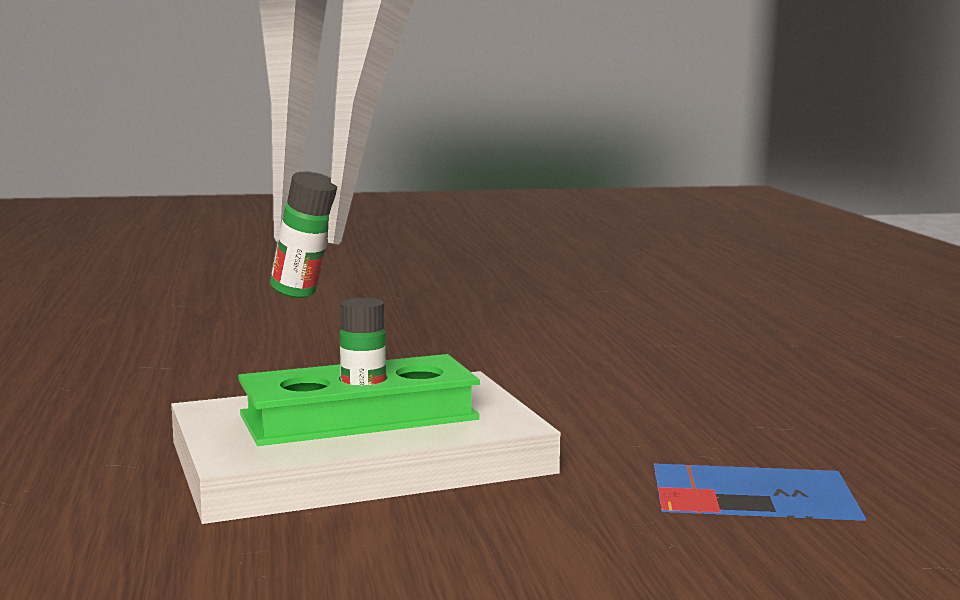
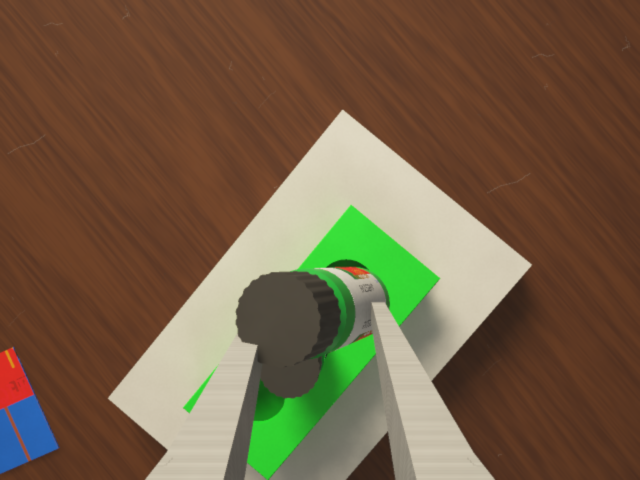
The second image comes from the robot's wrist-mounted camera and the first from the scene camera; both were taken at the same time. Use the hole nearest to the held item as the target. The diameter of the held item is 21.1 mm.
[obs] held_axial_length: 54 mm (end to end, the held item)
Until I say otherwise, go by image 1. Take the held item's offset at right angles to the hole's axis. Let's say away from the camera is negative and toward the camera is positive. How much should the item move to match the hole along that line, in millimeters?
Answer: +1.5 mm

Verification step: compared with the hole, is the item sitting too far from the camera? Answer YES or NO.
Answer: YES

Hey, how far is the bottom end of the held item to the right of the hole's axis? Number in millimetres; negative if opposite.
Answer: -4.4

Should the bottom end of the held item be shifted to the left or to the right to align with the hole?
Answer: right

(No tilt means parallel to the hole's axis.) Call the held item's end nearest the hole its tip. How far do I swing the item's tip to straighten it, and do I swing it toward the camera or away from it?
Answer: 15°, toward the camera
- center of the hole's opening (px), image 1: [305, 383]
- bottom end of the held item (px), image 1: [292, 288]
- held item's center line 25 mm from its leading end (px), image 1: [302, 239]
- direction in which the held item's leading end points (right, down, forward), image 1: [-0.25, 0.87, 0.43]
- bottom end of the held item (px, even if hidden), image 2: [357, 302]
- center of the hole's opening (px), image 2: [346, 288]
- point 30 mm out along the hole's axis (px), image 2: [344, 299]
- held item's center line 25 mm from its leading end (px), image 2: [327, 308]
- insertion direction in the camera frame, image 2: [0.07, -0.03, 1.00]
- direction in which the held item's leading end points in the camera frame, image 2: [0.38, 0.04, 0.92]
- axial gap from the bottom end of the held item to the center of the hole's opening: 44.8 mm
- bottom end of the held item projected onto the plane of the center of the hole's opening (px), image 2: [357, 284]
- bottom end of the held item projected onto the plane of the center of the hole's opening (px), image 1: [295, 383]

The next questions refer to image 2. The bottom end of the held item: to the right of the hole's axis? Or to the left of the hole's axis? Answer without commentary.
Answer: right
